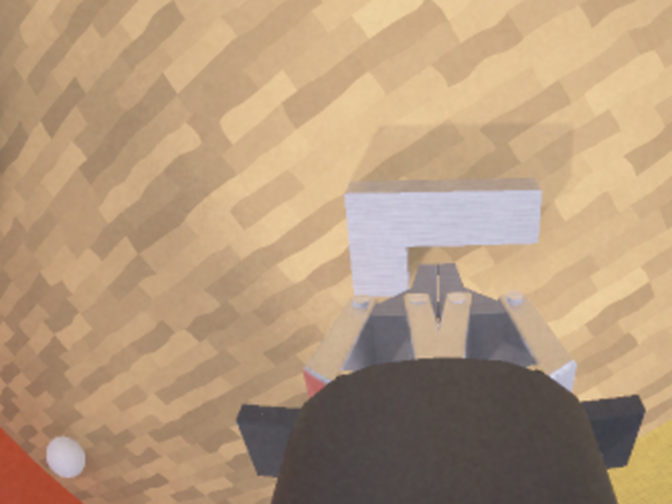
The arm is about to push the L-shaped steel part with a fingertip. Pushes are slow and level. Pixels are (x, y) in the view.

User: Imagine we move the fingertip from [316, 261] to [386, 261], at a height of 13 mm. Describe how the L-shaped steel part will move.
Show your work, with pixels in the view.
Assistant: In the view, it goes mostly right.
The center of mass is at [428, 224].
The push's line passes below the center of mass.
Pushing right, below the center of mass, turns it counterclockwise.
Answer: It slides, and turns counterclockwise by about 5° (seen from above).
